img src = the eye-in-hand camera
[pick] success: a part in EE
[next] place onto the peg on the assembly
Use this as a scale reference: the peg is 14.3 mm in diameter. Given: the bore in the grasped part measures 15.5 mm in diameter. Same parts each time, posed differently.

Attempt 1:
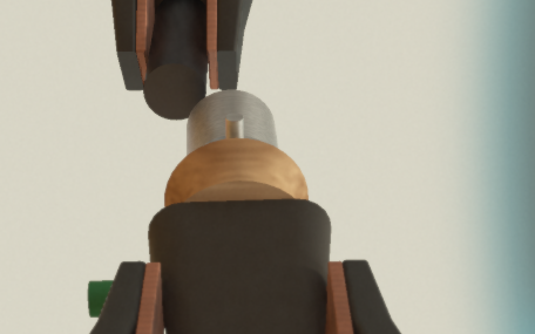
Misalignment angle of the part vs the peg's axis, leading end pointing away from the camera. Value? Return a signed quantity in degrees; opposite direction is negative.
0
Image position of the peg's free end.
(174, 92)

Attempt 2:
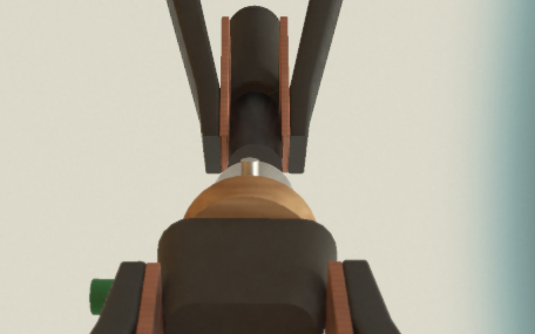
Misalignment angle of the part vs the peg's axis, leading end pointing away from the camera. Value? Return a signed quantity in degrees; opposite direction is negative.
8
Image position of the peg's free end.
(255, 169)

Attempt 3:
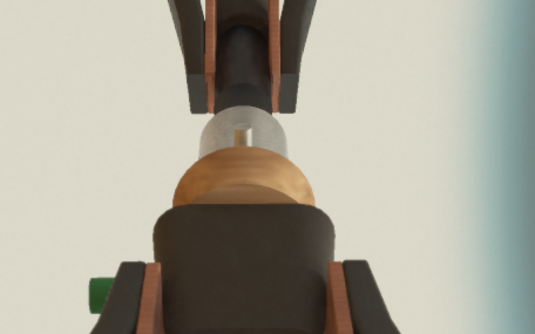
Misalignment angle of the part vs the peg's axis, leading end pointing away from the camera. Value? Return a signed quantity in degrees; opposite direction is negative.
0
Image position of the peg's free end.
(243, 110)

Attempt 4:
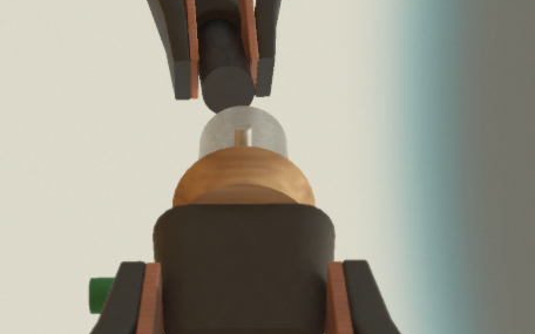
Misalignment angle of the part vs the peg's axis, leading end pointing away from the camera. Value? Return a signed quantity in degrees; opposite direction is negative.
-1
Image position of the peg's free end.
(228, 91)

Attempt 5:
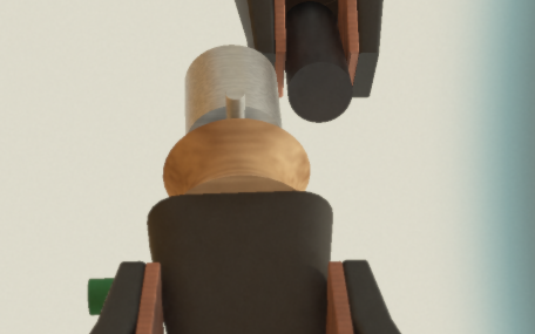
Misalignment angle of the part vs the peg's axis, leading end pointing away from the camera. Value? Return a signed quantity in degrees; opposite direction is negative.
-15
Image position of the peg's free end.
(320, 93)

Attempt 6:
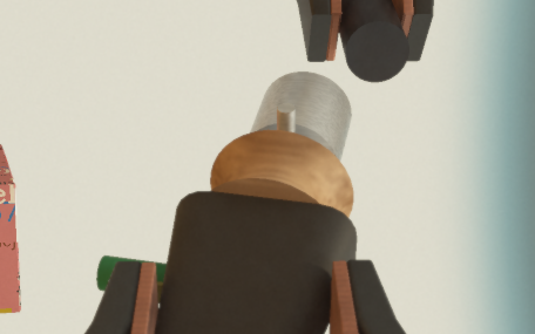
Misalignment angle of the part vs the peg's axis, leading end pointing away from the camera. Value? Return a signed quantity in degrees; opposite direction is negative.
-6
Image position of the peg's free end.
(377, 52)
